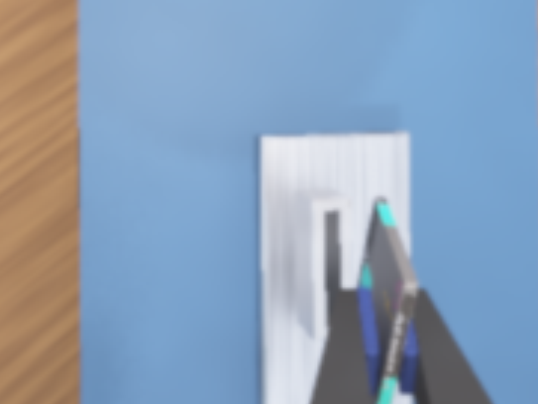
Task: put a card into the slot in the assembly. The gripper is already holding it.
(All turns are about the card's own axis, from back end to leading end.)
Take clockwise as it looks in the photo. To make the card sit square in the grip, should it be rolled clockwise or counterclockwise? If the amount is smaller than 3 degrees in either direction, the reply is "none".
Counterclockwise
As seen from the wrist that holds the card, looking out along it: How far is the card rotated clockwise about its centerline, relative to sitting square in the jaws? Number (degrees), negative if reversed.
+9
